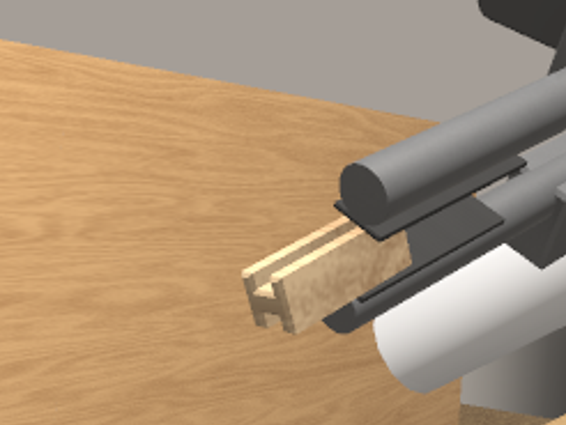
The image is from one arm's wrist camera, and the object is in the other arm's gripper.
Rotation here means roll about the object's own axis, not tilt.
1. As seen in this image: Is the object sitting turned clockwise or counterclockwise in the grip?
Counterclockwise
